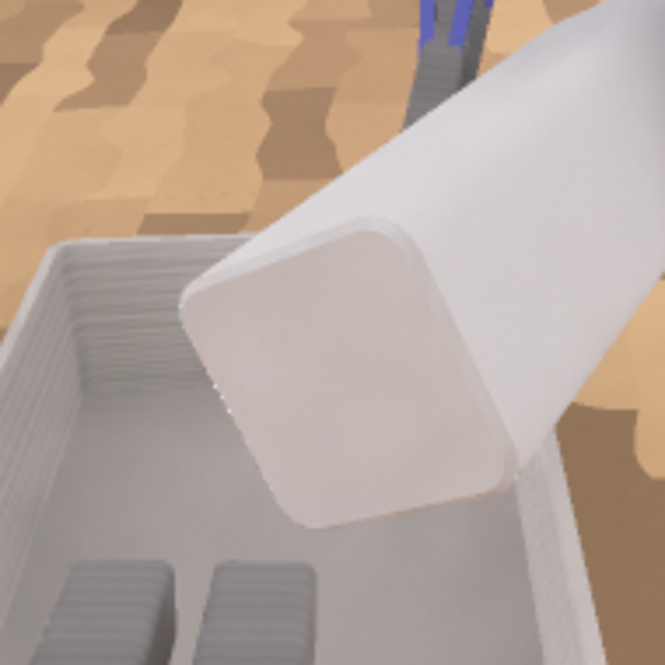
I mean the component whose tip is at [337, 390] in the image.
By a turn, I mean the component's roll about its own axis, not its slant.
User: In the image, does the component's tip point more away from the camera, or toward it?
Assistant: toward
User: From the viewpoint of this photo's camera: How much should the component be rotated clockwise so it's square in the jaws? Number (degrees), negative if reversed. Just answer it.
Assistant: 28
